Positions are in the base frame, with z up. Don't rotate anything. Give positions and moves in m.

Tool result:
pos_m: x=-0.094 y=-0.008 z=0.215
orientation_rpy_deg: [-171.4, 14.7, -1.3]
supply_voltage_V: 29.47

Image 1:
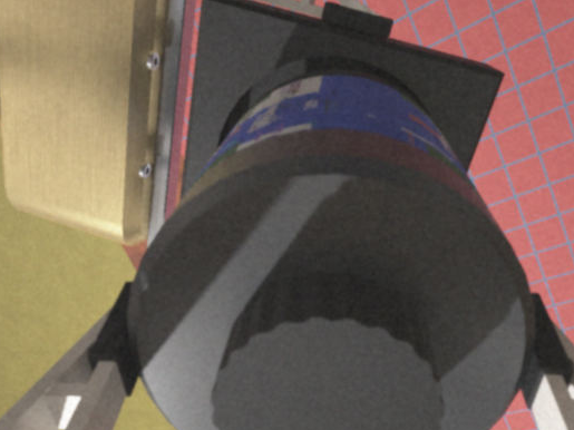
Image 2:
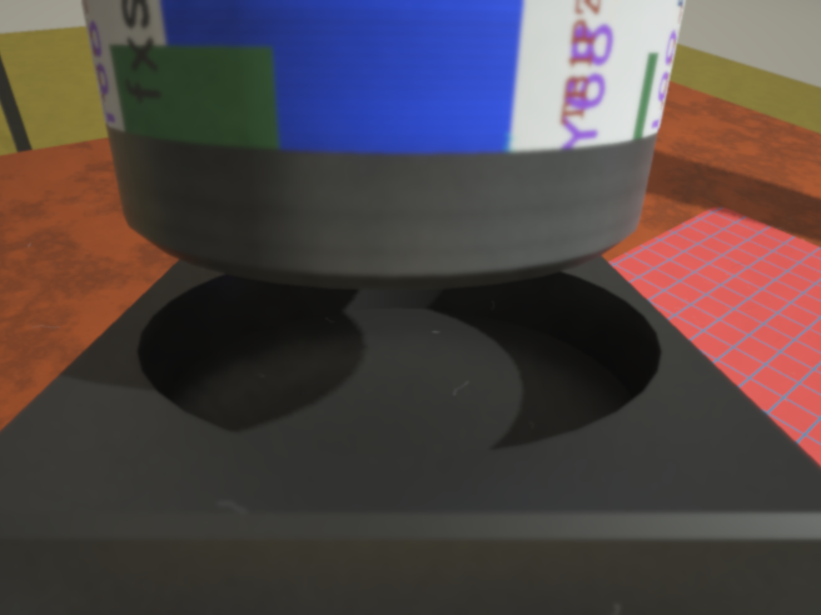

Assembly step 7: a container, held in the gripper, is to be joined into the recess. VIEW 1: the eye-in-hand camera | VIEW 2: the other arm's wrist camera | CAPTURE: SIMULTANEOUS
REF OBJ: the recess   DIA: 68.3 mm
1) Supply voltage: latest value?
29.47 V
